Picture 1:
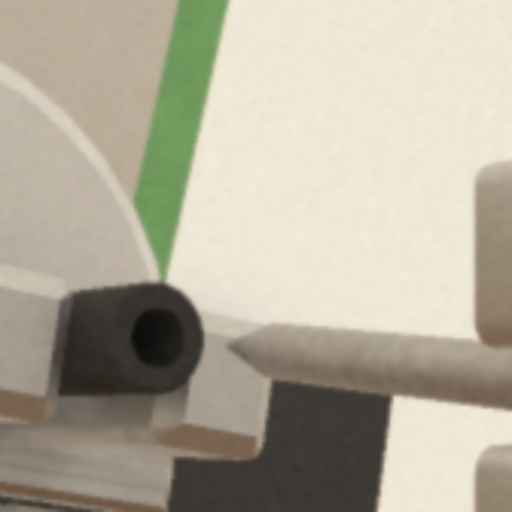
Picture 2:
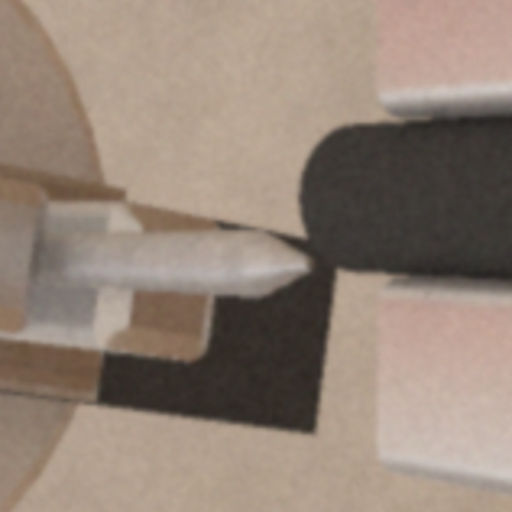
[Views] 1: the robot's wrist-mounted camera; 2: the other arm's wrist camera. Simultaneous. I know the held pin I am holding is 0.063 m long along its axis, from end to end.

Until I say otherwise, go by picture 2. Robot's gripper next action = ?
Swing the held pin's back end 5° nearer to the camera, pivoting on its tip. Move the held pin 4.0 mm toward the top of the picture. Then slide it straight in.
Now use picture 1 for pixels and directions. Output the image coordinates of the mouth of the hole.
(158, 337)
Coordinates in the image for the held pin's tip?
(230, 346)
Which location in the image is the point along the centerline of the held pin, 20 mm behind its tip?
(388, 363)
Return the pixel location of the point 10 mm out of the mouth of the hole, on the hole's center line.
(226, 333)
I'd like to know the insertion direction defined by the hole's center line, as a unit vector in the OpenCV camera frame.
[-0.54, 0.01, 0.84]
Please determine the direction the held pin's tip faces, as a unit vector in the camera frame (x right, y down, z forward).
[-0.53, -0.08, 0.84]
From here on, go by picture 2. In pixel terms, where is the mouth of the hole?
(353, 198)
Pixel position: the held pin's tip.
(310, 264)
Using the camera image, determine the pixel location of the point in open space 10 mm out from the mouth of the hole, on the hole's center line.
(253, 199)
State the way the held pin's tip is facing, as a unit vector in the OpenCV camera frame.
[0.45, -0.02, -0.89]
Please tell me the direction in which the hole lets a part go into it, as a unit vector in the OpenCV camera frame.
[0.53, 0.00, -0.85]
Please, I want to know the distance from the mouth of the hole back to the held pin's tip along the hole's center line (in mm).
4.2 mm
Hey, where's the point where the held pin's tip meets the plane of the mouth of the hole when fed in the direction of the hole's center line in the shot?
(354, 266)
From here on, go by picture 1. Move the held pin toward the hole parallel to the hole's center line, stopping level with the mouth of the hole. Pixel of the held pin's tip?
(202, 347)
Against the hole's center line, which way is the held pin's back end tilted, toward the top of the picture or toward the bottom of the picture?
down
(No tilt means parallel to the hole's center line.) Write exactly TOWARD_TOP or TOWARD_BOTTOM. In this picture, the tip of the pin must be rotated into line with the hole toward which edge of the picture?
TOWARD_BOTTOM
